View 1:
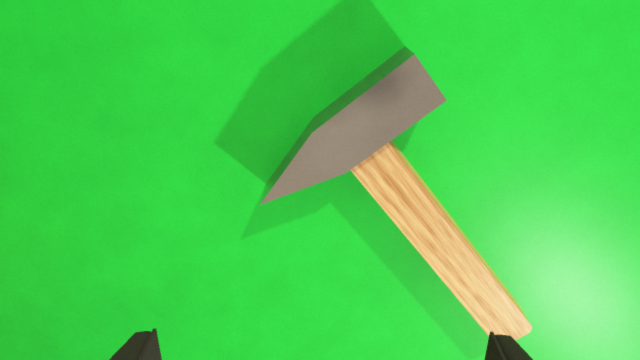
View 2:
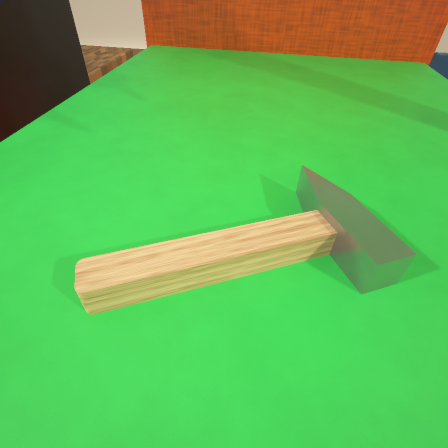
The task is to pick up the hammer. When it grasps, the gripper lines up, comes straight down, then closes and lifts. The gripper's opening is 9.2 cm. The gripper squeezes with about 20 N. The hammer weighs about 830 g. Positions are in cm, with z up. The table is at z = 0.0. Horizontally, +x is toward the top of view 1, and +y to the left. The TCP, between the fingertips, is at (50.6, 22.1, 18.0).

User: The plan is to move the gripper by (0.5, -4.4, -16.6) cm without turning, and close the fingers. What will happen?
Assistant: A finger hits the hammer on the way in.
